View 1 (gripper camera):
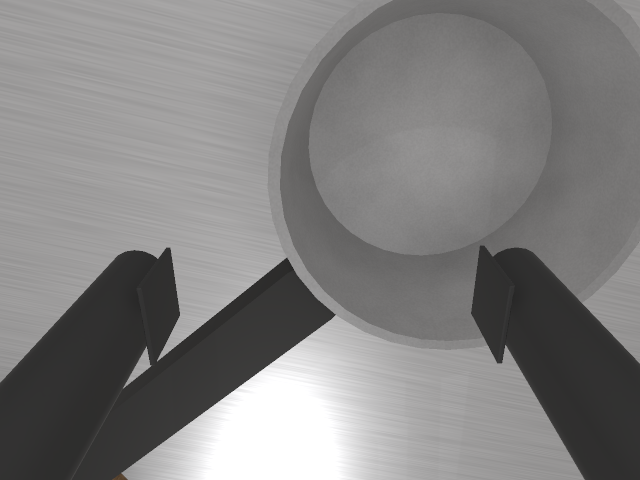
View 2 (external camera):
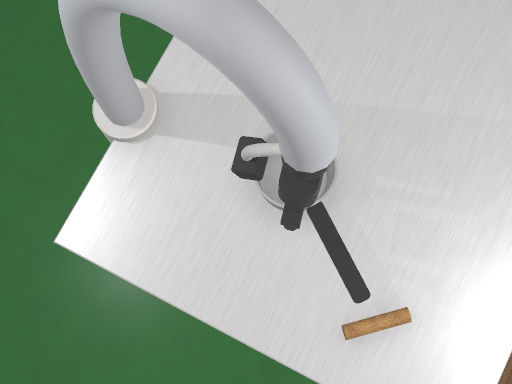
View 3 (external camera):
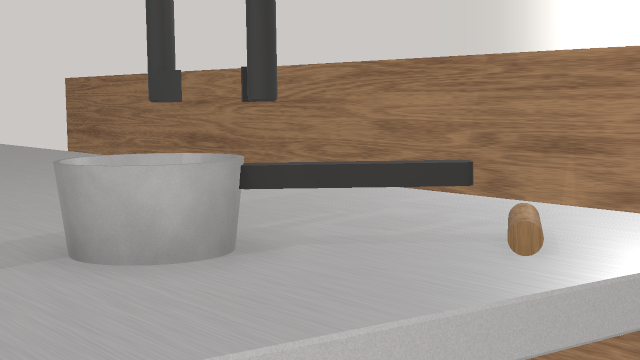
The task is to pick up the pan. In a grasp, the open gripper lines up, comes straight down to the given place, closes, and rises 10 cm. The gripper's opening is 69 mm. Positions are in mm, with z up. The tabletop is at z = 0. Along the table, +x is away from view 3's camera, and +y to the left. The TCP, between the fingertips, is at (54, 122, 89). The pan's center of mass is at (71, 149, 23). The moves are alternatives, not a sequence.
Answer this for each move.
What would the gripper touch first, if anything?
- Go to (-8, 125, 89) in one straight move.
Nothing
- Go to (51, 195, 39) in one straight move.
The pan
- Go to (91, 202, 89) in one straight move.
Nothing
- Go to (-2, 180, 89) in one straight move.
Nothing
